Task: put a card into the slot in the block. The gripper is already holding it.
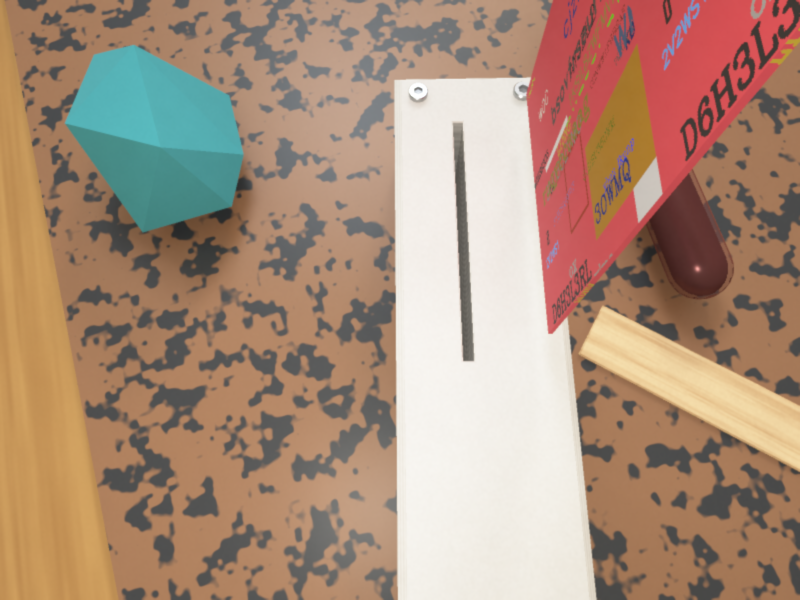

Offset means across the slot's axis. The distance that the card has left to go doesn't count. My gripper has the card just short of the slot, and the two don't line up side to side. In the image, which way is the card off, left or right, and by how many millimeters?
Right, 13 mm

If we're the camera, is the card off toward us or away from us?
away from us

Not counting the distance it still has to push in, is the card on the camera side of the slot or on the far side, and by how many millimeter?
On the far side, 8 mm.

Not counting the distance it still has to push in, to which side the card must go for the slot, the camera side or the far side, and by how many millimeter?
To the camera side, 8 mm.
